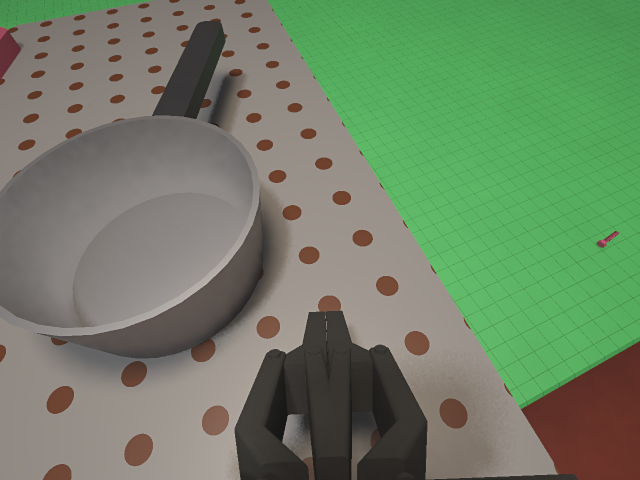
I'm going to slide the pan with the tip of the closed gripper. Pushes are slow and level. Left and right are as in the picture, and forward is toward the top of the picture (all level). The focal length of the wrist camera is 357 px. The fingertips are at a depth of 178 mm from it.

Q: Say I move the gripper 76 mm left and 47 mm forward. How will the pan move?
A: It slides along with almost no turn.

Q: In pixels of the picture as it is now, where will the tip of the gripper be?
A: [194, 253]

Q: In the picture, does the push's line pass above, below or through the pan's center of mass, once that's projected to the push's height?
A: Through it
